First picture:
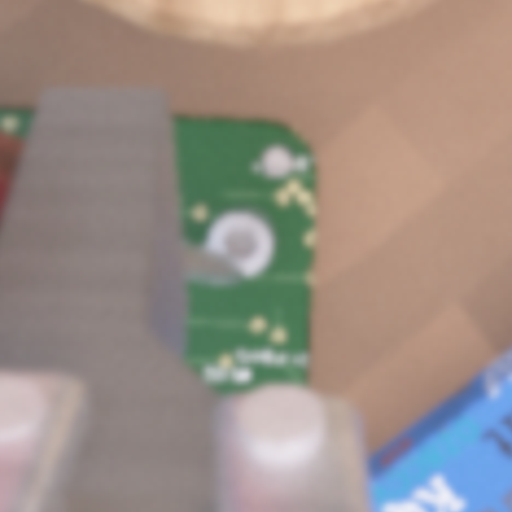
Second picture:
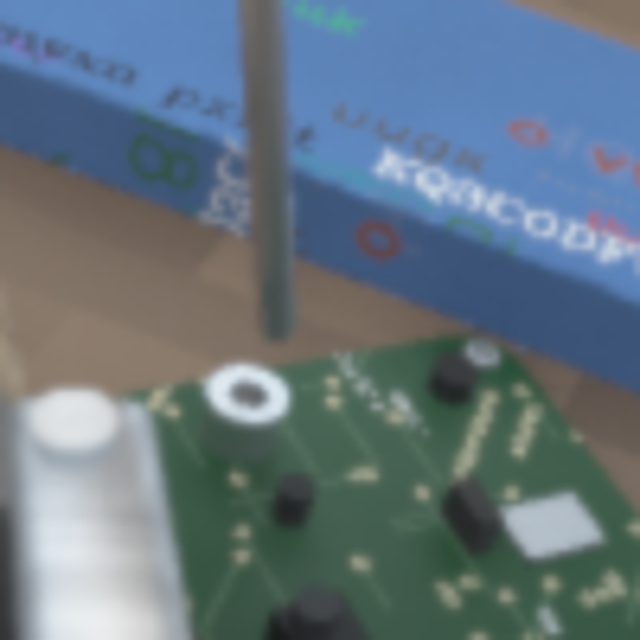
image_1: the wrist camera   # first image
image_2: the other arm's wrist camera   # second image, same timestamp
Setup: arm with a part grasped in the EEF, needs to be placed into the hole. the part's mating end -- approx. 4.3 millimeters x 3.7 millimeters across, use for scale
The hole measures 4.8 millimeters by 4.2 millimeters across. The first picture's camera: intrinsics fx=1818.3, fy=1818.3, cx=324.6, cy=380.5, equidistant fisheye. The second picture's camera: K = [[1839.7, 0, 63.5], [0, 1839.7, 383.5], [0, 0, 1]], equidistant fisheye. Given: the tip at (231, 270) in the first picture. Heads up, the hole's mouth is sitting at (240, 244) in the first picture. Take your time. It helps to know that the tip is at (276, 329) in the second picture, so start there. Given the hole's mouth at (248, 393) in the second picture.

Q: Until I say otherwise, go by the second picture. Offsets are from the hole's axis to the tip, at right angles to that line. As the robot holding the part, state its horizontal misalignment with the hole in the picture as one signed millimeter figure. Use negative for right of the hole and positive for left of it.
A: -1.4 mm
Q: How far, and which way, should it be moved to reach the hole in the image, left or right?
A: 1.4 mm left
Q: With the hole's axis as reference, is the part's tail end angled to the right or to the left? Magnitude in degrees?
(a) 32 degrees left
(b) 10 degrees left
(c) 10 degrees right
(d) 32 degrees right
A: b
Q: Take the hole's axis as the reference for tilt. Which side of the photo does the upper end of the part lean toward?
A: The left.
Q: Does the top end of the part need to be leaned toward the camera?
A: No
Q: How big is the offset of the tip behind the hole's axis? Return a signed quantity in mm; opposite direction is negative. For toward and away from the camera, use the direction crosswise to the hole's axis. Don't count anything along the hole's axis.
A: +0.8
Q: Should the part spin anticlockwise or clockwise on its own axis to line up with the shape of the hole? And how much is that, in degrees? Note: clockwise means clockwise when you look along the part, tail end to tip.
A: Hard to tell from this view: probably between 27 degrees clockwise and 8 degrees anticlockwise. I'd look again from closer, or from another side.
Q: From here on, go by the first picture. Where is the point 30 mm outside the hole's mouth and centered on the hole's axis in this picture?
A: (212, 298)
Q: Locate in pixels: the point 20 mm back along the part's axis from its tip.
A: (203, 264)
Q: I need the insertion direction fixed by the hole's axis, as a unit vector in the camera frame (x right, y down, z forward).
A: [0.07, -0.29, 0.95]
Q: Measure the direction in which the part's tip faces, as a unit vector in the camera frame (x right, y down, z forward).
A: [0.12, -0.03, 0.99]
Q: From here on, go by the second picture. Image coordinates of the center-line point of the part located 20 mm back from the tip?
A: (270, 195)
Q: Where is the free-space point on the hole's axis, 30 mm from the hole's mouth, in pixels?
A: (301, 165)
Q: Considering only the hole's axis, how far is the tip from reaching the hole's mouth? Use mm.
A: 8.8 mm
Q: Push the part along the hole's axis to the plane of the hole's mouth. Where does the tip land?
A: (261, 391)
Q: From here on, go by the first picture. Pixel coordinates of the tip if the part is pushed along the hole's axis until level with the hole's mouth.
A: (238, 255)
